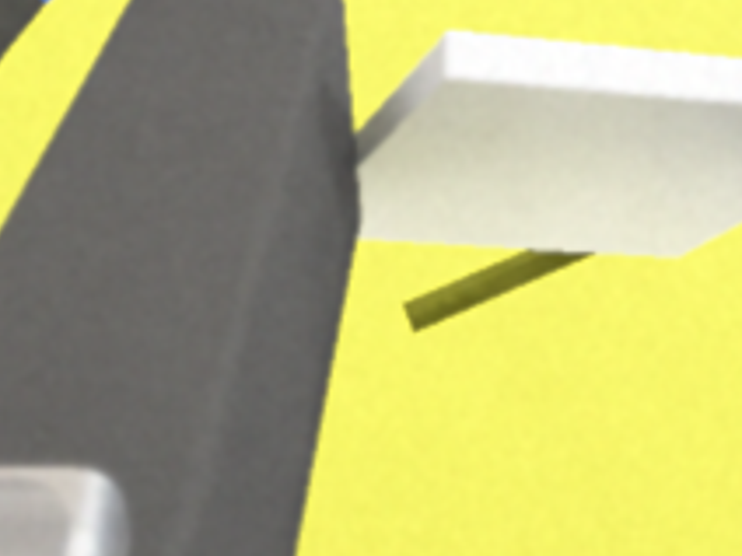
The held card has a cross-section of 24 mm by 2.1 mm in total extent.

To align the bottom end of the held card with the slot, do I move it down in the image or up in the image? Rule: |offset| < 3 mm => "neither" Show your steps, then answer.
Leading end at (491, 229), slot at (545, 258)
Gap along the axis ≈ 43.6 mm
Pushed straight in, it lands at (428, 315)
Its miss has a component of 59.5 px down in the image
Scale that way ≈ 12.57 px/mm
Offset = 59.5 / 12.57 = 4.7 mm
=> up
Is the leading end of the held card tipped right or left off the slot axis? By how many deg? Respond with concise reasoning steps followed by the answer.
Leading end at (491, 229)
30 mm back along its center line: (683, 88)
If it were straight, that would be at (567, 124)
The difference has a component of 117.9 px right
At about 21.34 px/mm, that's 117.9 / 21.34 = 5.5 mm
Its rear end leans asin(5.5 / 30) = 11° that way, so its leading end points left
=> left, 11°
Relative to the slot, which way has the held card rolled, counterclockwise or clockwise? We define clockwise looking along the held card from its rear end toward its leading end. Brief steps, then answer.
Across its leading end, its midline runs from (490, 247) to (491, 212)
Matched to the slot, that would run from (497, 246) to (484, 213)
So it's rolled about 24° clockwise
=> clockwise
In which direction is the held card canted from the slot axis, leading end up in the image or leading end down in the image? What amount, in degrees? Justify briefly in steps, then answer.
Leading end at (491, 229)
30 mm back along its center line: (683, 88)
If it were straight, that would be at (567, 124)
The difference has a component of 43.6 px up in the image
At about 21.49 px/mm, that's 43.6 / 21.49 = 2.0 mm
Its rear end leans asin(2.0 / 30) = 4° that way, so its leading end points down in the image
=> down, 4°
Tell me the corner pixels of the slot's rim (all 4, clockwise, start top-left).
(401, 303), (670, 186), (683, 216), (413, 334)
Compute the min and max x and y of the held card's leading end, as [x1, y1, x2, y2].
[291, 199, 676, 258]
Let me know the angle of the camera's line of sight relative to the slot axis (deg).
11°
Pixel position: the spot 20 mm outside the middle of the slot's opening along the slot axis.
(584, 219)
